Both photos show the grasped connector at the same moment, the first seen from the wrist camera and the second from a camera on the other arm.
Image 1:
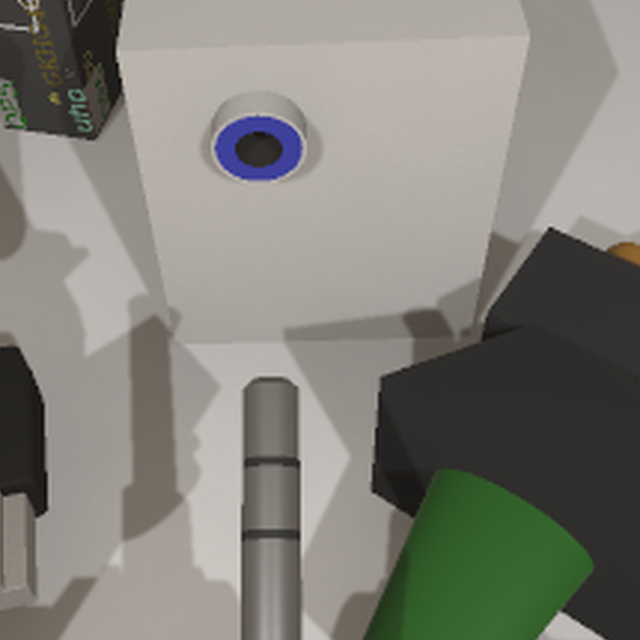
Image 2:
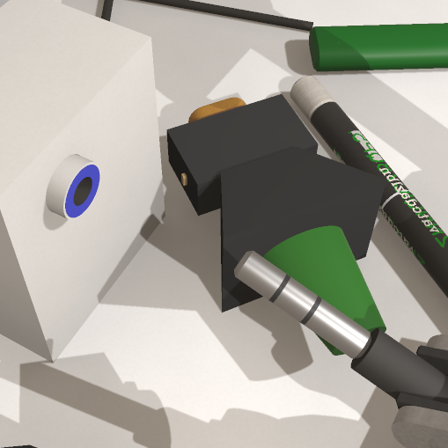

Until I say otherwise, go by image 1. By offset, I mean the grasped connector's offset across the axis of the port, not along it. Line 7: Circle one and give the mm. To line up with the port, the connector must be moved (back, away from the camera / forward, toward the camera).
Forward, toward the camera, 1.3 mm
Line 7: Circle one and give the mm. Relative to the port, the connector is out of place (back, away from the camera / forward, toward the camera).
Back, away from the camera, 1.3 mm
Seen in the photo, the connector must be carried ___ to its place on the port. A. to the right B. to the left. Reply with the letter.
B
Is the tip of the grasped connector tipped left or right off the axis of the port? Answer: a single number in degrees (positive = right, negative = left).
0
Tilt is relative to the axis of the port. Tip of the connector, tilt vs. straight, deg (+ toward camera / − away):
18°
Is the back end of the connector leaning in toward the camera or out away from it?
away
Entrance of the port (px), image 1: (258, 149)
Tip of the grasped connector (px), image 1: (270, 381)
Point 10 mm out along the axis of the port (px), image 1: (258, 201)
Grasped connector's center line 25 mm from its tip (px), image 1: (271, 617)
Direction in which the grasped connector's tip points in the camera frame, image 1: [0.00, -0.92, 0.38]
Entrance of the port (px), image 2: (82, 191)
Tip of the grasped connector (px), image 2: (240, 260)
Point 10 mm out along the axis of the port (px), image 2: (122, 209)
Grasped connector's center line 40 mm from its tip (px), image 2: (406, 377)
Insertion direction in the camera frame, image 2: [-0.87, -0.38, 0.30]
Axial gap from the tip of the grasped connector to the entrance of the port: 37.1 mm
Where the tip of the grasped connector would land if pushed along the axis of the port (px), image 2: (87, 190)
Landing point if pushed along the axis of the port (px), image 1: (269, 156)
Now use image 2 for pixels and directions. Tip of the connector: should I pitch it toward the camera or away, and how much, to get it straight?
Away, 15°
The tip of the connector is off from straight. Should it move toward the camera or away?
away
